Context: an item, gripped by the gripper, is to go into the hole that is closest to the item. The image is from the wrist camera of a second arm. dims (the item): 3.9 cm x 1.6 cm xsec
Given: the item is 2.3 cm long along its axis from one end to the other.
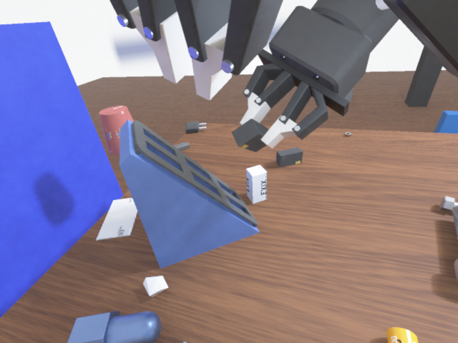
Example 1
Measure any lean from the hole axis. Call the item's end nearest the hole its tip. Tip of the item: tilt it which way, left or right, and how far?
13° to the right
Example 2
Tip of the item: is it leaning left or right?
Left.
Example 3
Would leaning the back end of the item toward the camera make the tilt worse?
Yes
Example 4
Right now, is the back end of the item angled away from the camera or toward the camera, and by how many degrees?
Toward the camera, 17 degrees
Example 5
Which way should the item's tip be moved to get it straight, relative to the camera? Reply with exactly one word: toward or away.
toward
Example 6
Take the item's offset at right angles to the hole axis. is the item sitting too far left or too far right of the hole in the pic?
too far left
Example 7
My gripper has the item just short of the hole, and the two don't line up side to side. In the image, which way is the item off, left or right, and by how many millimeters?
Left, 1.8 mm
